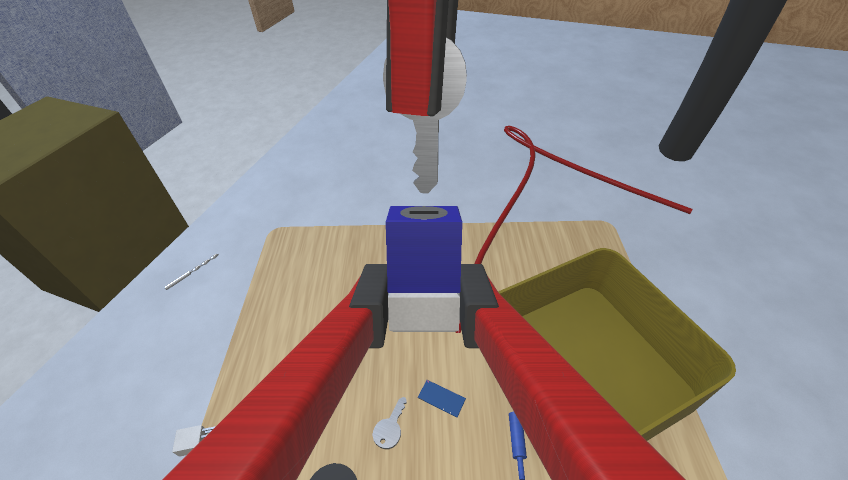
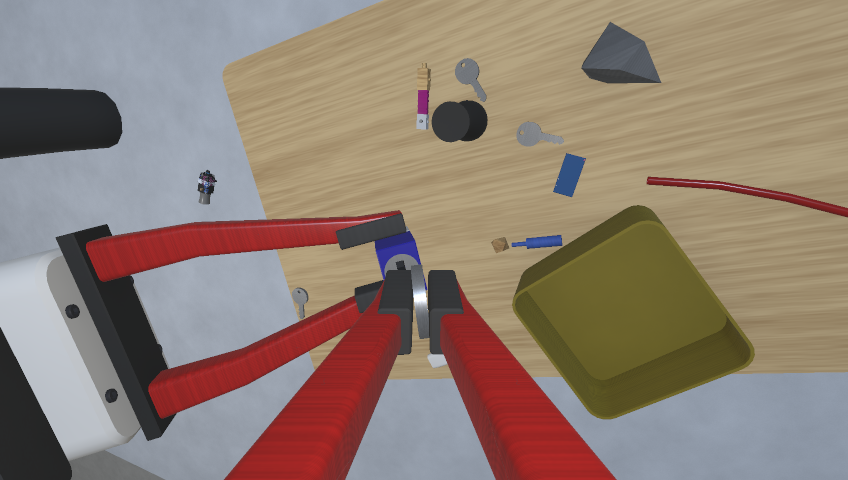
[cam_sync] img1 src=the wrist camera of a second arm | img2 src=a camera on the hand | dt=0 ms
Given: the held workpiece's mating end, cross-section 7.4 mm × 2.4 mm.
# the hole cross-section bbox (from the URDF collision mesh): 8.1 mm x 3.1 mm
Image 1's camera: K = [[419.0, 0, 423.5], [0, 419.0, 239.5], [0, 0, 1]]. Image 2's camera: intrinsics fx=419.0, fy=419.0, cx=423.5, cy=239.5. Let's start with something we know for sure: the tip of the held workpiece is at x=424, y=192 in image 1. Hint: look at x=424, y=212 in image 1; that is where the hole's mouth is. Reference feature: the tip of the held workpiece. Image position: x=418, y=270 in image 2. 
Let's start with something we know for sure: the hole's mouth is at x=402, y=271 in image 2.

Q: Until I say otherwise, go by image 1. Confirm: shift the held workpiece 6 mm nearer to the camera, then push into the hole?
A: No. Tilt the held workpiece's back end 5.6° further from the camera, pivoting on its leading end. Twist it 6.6° anticlockwise, as seen from its back end. Then make that move, and push it straight in.
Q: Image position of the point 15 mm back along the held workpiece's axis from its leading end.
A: x=424, y=140
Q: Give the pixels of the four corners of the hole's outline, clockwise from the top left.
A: x=409, y=211, x=438, y=211, x=438, y=214, x=409, y=214
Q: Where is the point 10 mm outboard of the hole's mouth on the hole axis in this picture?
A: x=424, y=177
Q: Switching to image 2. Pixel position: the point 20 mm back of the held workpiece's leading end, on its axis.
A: x=420, y=289
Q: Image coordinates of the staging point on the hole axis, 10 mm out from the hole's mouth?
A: x=404, y=278
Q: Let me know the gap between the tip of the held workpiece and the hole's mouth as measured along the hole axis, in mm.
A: 5
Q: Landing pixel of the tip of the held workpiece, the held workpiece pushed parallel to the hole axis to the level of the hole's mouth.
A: x=417, y=267
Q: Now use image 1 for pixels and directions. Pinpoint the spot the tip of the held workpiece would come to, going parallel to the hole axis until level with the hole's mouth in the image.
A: x=424, y=207
